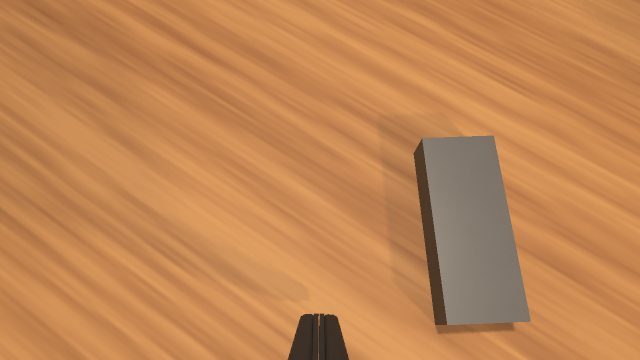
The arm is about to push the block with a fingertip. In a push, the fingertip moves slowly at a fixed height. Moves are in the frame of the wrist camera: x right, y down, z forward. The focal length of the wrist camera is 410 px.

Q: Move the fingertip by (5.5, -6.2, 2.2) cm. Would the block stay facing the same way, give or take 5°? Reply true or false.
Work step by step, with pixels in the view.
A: The push goes from (319, 318) to (465, 136).
In the view, it goes mostly up.
The center of mass is at (465, 227).
The push's line passes left of the center of mass.
Pushing up, left of the center of mass, turns it clockwise.
Answer: false
